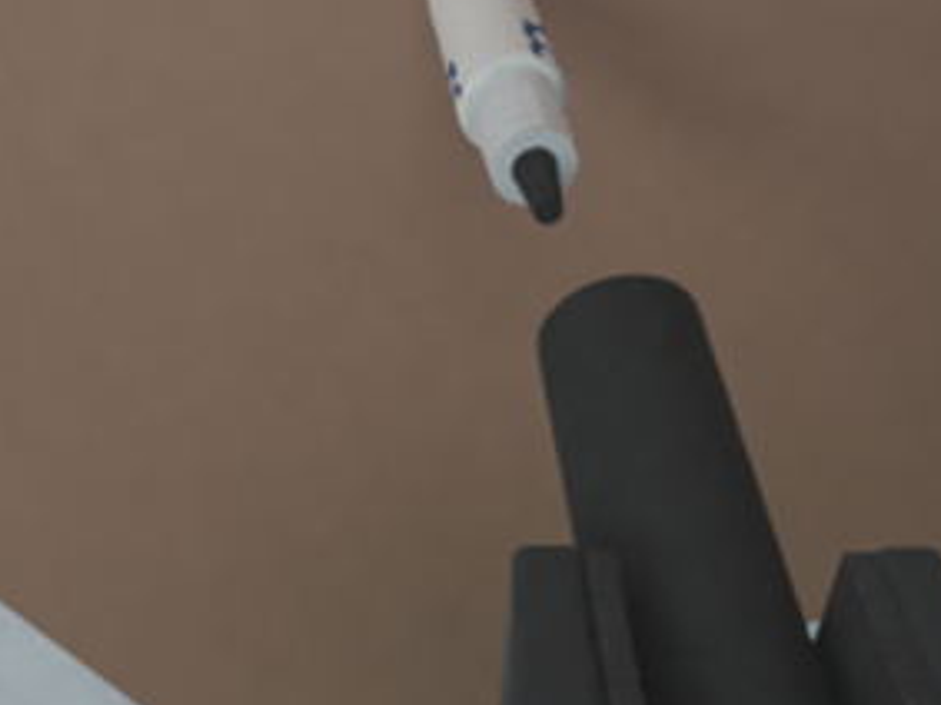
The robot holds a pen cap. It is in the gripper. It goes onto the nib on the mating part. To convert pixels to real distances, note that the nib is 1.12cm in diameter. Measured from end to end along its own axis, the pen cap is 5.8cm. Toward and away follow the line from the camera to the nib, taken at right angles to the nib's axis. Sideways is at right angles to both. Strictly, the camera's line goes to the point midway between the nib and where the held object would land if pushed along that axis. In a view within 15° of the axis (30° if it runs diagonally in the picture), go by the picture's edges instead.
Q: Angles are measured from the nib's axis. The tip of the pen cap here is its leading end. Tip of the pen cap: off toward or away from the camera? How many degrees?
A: Toward, 2°

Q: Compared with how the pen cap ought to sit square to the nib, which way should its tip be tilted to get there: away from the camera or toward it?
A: Away from the camera

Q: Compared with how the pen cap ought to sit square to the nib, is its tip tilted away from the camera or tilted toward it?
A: Toward it

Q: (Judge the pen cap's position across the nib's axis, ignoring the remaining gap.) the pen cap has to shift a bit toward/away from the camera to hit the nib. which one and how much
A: away, 4 mm

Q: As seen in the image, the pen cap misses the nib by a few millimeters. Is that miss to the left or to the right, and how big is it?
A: To the right, 2 mm

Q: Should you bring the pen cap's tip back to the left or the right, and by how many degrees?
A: The left, 3°
